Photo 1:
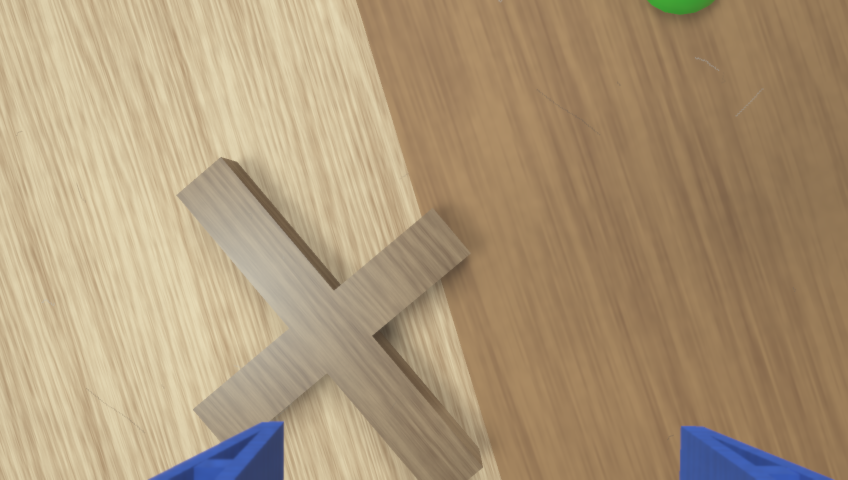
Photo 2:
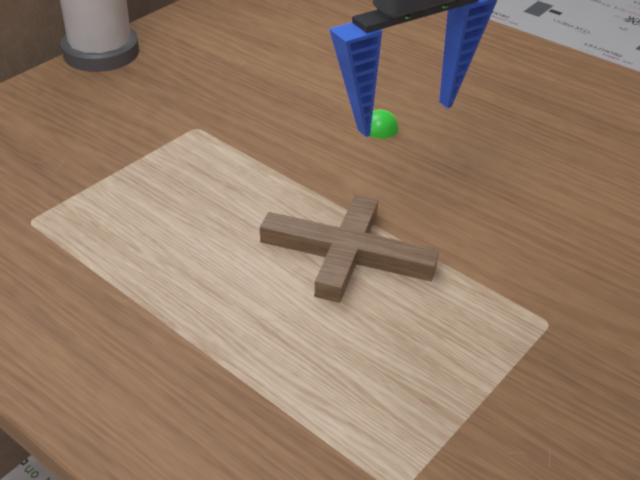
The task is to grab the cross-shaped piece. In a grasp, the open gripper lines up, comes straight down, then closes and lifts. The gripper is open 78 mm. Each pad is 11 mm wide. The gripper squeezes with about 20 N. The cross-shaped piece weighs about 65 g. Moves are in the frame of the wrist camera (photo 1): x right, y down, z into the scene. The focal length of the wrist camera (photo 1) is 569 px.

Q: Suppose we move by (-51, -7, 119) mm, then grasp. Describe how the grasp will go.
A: It's held firmly, and lifts cleanly.
